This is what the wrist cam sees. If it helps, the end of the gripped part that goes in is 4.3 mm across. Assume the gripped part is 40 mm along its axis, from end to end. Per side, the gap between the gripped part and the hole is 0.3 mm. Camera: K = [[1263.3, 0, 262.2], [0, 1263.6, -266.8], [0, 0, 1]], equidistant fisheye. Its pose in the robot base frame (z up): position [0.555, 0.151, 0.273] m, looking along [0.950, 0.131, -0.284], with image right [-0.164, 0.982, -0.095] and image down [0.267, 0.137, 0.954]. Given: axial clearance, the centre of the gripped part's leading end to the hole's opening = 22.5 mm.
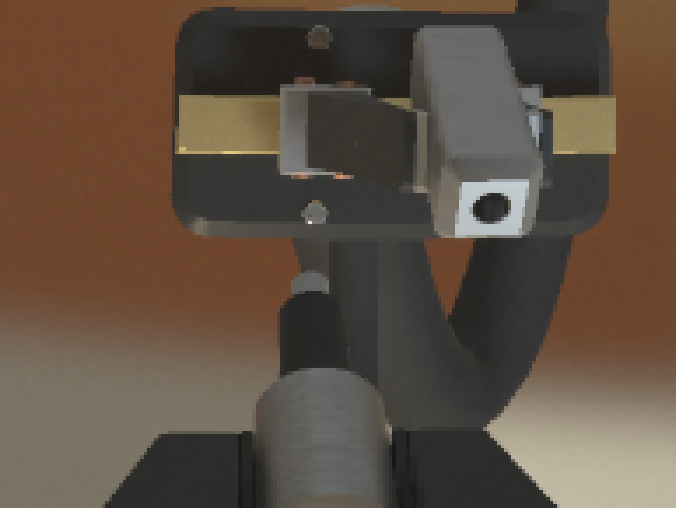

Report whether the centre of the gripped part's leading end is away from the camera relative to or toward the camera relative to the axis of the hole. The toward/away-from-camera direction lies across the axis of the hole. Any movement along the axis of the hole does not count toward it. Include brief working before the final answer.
Tip at (309, 286), hole at (491, 208)
Gap along the axis ≈ 22.5 mm
Pushed straight in, it lands at (304, 167)
Its miss has a component of 69.8 px toward the camera
Scale that way ≈ 6.04 px/mm
Offset = 69.8 / 6.04 = 11.6 mm
Answer: toward

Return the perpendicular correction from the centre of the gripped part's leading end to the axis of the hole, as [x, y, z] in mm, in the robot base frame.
[0.0, 25.3, 3.9]

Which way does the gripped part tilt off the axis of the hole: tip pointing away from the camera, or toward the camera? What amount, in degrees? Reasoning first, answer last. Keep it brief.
If it were straight, the gripped part would be seen about 42° from end-on
It's seen about 35° from end-on
Its tail end leans 42 - 35 = 7° toward the camera, so its tip points away from the camera
Answer: 7° away

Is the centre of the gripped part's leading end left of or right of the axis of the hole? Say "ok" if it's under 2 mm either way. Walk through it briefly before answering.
Tip at (309, 286), hole at (491, 208)
Gap along the axis ≈ 22.5 mm
Pushed straight in, it lands at (304, 167)
Its miss has a component of 179.7 px left
Scale that way ≈ 7.87 px/mm
Offset = 179.7 / 7.87 = 22.8 mm
Answer: left

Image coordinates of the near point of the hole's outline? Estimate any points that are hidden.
(490, 194)

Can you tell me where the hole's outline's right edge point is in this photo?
(510, 205)

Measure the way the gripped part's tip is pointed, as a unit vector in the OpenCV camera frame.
[-0.01, -0.17, 0.99]

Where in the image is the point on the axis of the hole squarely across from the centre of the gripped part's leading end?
(520, 325)
